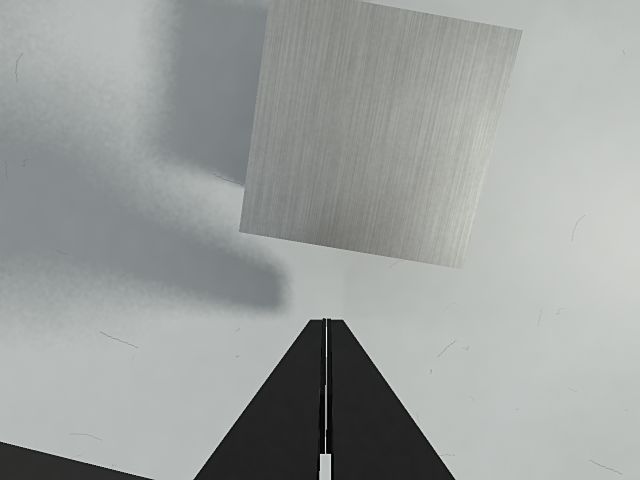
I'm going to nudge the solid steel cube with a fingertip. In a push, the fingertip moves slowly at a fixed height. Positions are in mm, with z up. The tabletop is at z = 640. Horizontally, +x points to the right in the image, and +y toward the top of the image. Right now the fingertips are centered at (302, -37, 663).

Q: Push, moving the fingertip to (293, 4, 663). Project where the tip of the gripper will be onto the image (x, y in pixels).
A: (288, 187)

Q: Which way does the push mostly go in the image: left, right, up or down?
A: up

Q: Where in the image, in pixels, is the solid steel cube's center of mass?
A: (365, 131)

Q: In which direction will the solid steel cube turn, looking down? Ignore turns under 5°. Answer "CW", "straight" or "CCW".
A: CW
